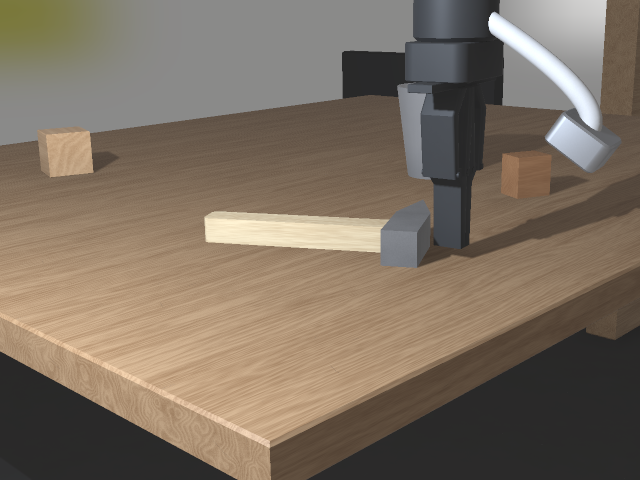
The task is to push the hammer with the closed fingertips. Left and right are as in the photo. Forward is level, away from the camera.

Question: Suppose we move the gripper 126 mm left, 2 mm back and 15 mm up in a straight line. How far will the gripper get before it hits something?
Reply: About 9 mm
